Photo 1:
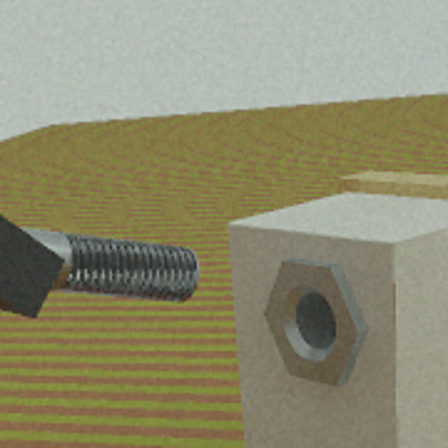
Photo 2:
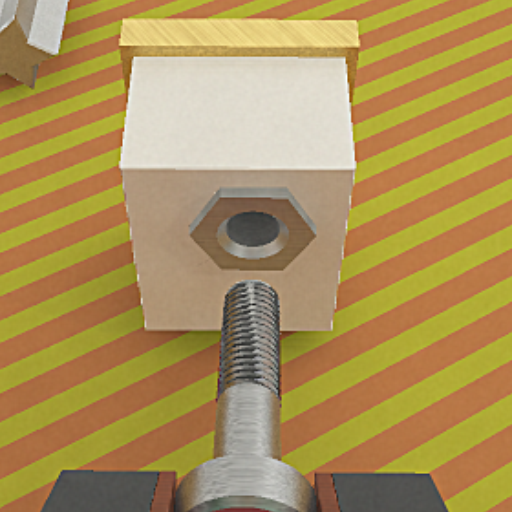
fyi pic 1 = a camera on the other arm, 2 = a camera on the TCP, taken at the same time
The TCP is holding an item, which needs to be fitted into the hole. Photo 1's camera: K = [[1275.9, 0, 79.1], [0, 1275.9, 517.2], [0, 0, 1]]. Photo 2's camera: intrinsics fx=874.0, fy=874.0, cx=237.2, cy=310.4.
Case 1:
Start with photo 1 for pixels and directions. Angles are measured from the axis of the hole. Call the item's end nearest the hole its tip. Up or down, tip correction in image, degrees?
Up 17°

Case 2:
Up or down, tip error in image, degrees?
Down 17°

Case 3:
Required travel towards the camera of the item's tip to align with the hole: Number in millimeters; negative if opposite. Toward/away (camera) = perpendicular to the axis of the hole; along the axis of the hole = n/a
-4.4

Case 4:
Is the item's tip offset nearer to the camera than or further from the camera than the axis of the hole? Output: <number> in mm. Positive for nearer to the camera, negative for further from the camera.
4.4

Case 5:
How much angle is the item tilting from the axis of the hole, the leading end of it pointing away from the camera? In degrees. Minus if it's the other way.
4

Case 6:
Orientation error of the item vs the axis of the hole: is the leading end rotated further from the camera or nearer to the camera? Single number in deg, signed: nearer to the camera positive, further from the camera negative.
-4

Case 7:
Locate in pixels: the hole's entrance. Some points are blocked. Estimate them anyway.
[309, 323]

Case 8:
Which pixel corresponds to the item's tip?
[184, 275]

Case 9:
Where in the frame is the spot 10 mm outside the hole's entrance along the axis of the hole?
[269, 335]

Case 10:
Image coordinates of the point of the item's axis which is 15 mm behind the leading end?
[114, 267]

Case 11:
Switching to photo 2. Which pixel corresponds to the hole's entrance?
[252, 235]

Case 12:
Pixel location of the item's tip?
[251, 301]

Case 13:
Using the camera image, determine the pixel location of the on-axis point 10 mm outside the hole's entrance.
[252, 273]

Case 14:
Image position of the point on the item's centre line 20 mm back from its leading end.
[249, 376]

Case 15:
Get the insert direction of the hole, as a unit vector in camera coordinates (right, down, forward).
[0.01, -0.81, 0.58]

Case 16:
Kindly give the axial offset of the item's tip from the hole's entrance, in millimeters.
28.5 mm

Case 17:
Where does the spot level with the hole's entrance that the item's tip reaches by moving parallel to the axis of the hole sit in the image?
[252, 183]

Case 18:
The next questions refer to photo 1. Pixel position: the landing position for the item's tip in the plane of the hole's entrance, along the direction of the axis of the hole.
[303, 242]
